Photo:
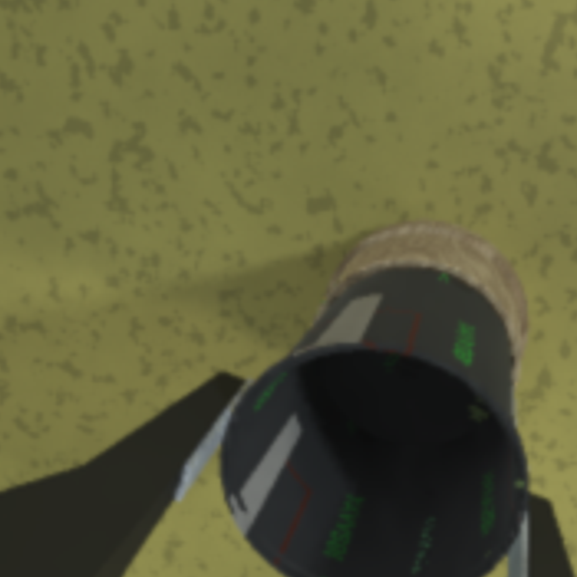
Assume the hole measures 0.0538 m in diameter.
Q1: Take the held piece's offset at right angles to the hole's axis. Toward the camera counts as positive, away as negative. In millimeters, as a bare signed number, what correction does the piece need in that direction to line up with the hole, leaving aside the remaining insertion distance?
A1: -2.0
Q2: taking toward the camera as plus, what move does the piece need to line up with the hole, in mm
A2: -2.0 mm
